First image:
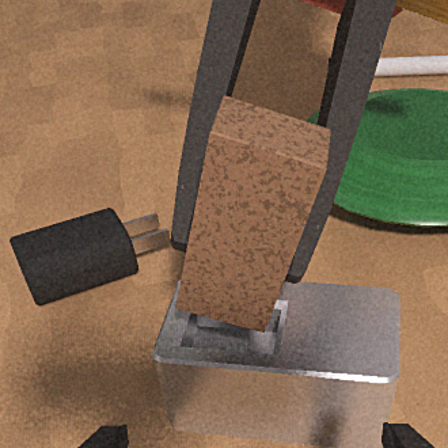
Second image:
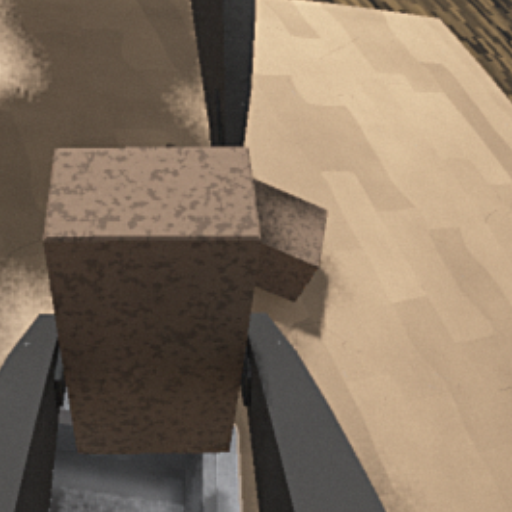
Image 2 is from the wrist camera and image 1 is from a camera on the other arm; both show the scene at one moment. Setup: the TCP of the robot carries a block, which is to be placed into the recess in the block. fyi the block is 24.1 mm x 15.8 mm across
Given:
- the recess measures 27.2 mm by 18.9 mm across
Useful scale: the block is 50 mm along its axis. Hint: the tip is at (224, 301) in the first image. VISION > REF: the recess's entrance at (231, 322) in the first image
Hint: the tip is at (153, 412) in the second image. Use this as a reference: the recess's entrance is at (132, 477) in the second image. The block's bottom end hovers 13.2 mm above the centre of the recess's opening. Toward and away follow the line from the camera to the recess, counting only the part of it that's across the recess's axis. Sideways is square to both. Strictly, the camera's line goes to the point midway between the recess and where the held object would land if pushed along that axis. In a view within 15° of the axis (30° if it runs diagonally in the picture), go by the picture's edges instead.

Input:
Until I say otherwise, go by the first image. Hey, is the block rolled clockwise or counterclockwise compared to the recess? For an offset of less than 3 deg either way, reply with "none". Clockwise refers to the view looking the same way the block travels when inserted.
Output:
none

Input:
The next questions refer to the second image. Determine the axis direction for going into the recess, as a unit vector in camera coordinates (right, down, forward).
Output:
[-0.29, 0.62, 0.73]

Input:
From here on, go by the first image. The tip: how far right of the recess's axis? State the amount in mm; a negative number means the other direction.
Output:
-1

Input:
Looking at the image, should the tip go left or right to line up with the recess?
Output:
right

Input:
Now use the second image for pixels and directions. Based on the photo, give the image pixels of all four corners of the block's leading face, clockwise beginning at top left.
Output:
(82, 373), (223, 372), (229, 453), (77, 454)

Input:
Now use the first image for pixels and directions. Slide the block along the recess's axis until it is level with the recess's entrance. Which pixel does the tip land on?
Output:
(228, 336)

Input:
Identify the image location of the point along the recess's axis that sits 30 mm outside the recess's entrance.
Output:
(222, 236)

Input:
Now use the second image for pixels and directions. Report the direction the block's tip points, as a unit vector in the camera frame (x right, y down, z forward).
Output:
[0.00, 0.66, 0.75]

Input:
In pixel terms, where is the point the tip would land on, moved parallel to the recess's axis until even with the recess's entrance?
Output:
(132, 448)

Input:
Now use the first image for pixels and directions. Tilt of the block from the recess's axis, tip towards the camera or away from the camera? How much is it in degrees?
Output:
4 deg away

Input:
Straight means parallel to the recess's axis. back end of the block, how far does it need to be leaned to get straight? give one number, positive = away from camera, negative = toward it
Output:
+4°

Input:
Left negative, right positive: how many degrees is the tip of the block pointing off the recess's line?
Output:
-16°

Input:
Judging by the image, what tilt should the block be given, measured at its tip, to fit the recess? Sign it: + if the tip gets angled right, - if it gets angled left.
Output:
16°

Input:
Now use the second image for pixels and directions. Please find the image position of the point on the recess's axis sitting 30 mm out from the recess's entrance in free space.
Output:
(187, 389)

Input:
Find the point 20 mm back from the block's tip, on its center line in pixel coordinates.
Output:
(152, 341)

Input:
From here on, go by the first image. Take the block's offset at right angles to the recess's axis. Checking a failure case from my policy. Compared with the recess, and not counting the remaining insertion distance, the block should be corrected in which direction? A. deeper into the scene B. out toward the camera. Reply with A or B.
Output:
A

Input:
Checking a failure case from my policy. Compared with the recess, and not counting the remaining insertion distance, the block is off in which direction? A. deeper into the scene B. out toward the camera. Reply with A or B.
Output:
B

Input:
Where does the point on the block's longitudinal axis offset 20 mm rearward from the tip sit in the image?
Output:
(241, 243)

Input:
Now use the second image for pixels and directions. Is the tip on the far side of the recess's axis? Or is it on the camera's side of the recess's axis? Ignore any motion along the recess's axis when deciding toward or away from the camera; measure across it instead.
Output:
far side
